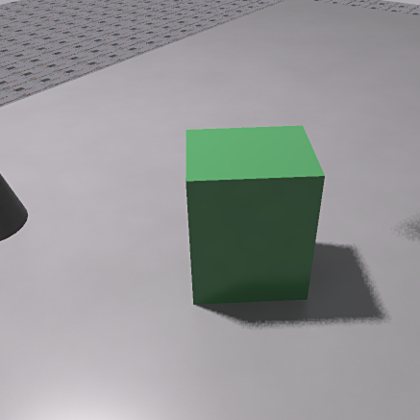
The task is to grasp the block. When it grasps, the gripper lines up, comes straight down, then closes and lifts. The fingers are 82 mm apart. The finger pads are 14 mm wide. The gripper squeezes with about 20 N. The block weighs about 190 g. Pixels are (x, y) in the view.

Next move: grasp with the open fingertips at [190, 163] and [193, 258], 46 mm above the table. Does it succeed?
Yes
